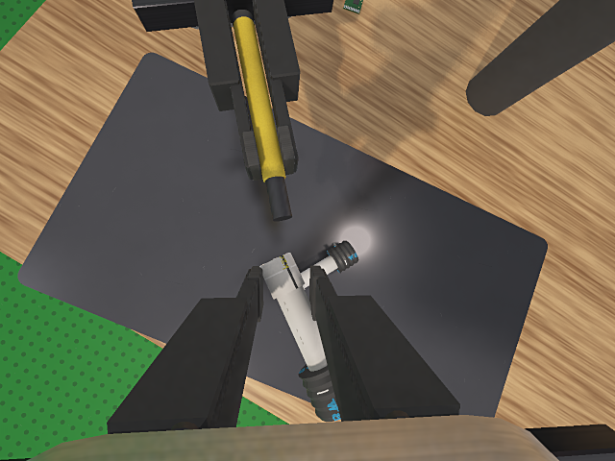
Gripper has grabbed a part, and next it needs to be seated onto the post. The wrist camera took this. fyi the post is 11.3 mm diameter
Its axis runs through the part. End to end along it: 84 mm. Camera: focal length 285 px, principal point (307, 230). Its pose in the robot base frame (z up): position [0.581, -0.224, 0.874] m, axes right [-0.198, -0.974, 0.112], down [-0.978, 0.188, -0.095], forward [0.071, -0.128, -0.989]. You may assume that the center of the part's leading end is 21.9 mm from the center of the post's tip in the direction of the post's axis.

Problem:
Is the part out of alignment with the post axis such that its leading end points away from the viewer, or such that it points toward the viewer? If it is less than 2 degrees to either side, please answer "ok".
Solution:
ok
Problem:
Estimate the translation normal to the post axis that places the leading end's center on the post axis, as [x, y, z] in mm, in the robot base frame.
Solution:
[0.1, -8.7, 1.4]
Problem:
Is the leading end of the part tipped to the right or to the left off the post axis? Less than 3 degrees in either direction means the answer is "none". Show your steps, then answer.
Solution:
Leading end at (274, 259)
50 mm back along its center line: (313, 344)
If it were straight, that would be at (292, 352)
The difference has a component of 22.2 px to the right
At about 1.88 px/mm, that's 22.2 / 1.88 = 11.8 mm
Its rear end leans asin(11.8 / 50) = 14° that way, so its leading end points to the left
=> left
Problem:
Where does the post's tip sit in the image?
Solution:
(282, 218)
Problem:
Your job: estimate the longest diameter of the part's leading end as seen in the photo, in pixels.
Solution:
35 px
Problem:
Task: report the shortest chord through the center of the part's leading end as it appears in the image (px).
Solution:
2 px
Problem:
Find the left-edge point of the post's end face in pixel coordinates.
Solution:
(272, 220)
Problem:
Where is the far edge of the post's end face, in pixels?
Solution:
(282, 220)
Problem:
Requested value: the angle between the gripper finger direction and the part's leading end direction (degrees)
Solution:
74 degrees
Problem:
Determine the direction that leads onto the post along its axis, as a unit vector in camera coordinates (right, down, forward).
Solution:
[-0.21, -0.97, 0.15]
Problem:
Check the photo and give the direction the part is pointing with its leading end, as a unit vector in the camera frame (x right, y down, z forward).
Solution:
[-0.43, -0.90, 0.11]
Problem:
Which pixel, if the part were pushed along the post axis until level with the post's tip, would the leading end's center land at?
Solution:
(267, 221)
